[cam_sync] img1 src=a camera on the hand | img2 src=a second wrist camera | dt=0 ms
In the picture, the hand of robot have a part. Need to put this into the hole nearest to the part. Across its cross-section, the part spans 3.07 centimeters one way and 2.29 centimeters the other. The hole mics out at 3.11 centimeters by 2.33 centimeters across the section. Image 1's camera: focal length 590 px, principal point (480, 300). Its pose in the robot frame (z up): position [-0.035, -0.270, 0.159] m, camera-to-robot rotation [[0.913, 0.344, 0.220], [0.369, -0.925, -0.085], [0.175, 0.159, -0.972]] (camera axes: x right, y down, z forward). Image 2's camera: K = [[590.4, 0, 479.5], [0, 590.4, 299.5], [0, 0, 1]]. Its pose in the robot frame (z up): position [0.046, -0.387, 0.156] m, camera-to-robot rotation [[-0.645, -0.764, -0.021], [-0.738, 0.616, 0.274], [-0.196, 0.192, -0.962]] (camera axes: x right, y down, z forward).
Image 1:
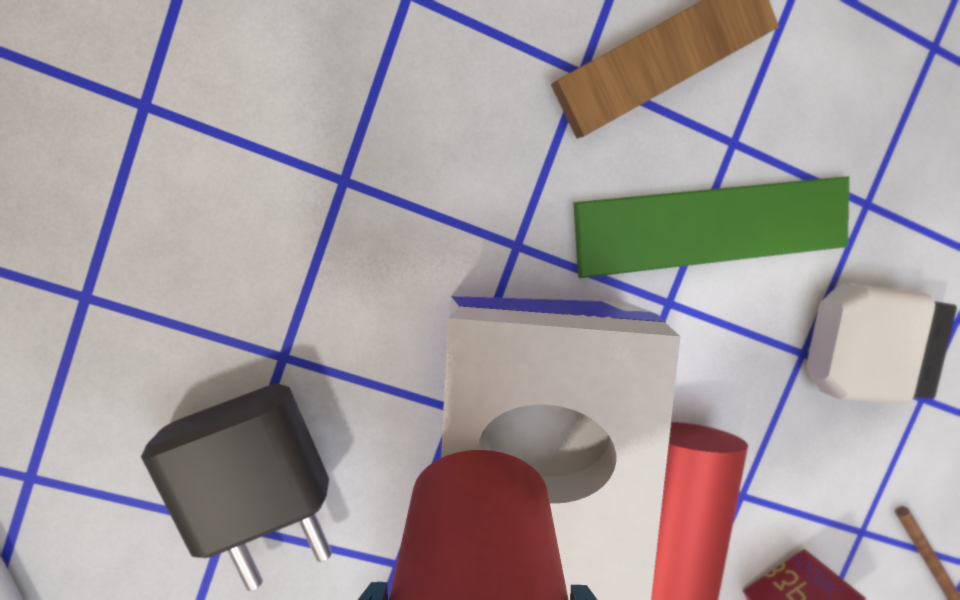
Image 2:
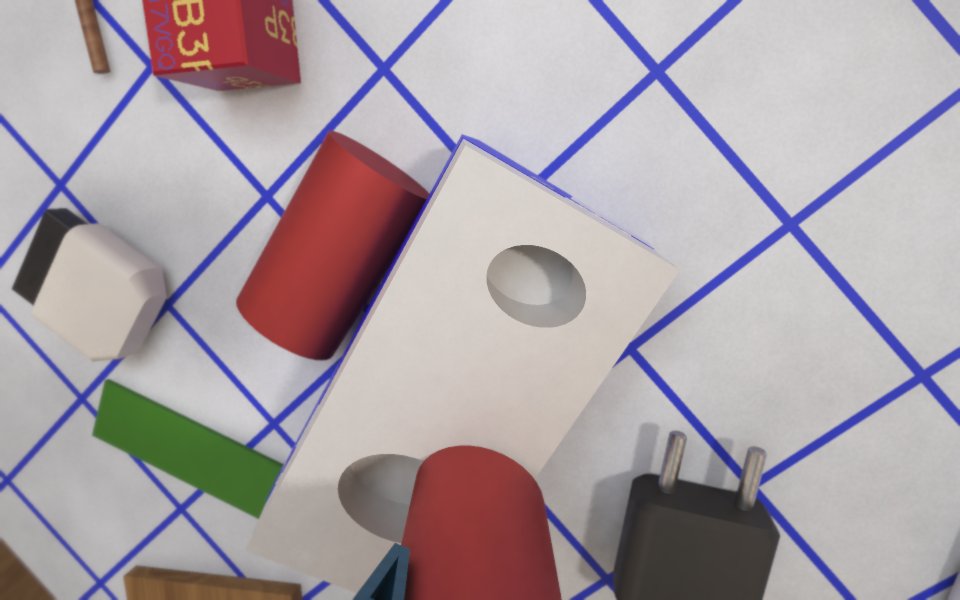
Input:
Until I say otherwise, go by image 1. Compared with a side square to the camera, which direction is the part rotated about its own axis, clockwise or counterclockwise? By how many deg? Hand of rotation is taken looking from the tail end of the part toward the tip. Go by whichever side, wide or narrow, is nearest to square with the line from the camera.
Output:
0°
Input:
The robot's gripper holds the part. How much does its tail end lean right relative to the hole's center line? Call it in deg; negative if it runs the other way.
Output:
6
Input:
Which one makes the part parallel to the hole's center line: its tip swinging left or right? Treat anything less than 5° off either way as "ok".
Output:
Right
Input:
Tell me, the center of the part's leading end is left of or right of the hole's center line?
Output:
Left
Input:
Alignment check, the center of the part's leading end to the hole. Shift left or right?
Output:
Right
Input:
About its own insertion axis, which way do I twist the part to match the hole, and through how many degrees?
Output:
Clockwise, through 3 degrees.
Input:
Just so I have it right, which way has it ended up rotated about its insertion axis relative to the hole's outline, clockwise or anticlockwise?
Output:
Anticlockwise
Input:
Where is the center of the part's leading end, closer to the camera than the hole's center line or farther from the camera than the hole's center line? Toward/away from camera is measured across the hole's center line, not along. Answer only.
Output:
Farther
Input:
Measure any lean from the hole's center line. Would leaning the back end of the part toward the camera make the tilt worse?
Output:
No
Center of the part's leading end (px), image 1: (480, 496)
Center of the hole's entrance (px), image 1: (546, 454)
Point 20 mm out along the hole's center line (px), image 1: (546, 496)
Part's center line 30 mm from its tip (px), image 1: (478, 589)
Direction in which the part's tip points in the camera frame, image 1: [0.01, -0.22, 0.98]
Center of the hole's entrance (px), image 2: (403, 500)
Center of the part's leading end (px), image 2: (480, 495)
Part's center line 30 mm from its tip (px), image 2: (479, 588)
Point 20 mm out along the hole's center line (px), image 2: (396, 567)
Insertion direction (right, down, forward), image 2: [-0.05, -0.33, 0.94]
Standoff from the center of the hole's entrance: 2.0 mm
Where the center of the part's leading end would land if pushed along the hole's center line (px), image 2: (479, 490)
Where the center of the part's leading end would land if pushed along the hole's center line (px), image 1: (481, 492)
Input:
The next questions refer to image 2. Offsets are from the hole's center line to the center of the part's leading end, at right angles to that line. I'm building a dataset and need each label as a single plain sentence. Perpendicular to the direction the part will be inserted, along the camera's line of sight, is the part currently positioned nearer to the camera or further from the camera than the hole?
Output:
It is positioned nearer to the camera.
